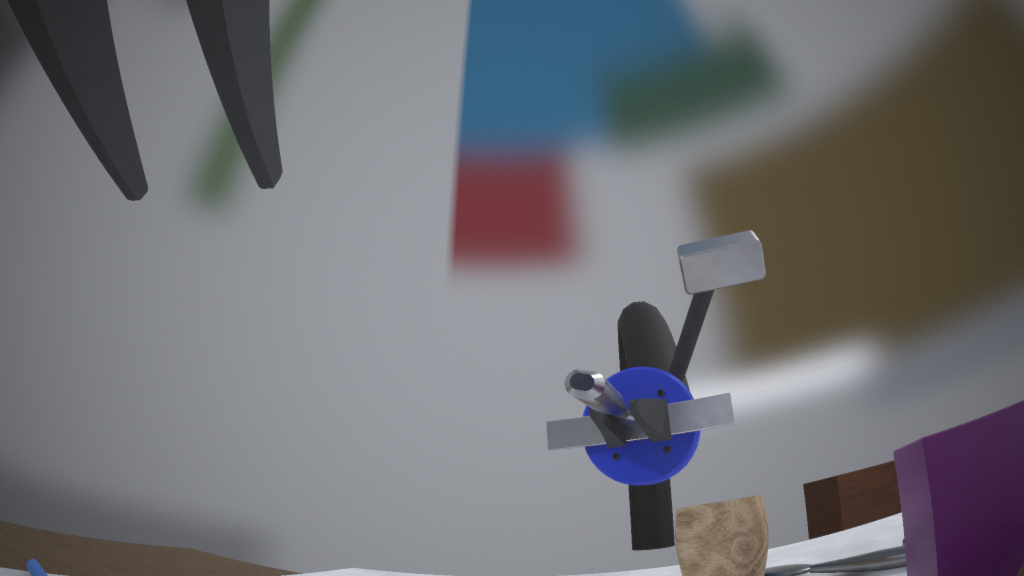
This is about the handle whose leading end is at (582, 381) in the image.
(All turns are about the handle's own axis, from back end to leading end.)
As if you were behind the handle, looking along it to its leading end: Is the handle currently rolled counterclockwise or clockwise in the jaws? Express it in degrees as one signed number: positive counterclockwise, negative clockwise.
17
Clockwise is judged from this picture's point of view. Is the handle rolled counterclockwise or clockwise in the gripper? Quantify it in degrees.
17 degrees clockwise
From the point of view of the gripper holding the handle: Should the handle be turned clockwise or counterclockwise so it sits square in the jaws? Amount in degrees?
17 degrees clockwise
